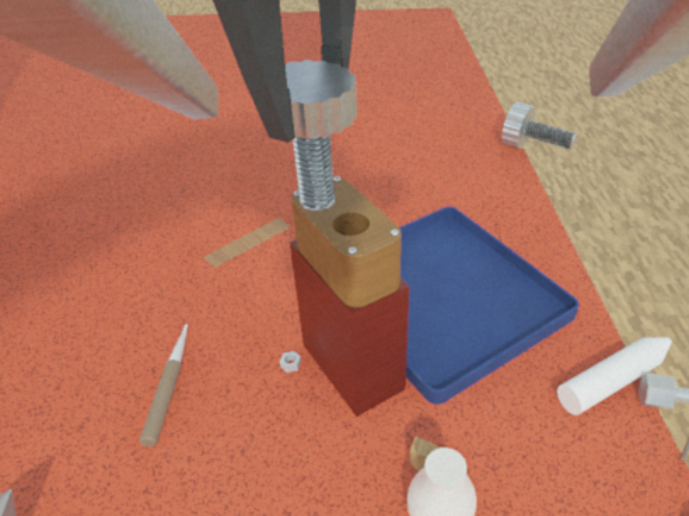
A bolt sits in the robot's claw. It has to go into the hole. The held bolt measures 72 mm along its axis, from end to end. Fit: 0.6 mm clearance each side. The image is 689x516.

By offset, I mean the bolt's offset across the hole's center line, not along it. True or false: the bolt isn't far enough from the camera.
False

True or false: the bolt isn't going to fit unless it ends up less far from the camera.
True

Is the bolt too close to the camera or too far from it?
Too far

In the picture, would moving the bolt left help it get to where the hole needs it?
No

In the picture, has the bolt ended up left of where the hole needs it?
Yes
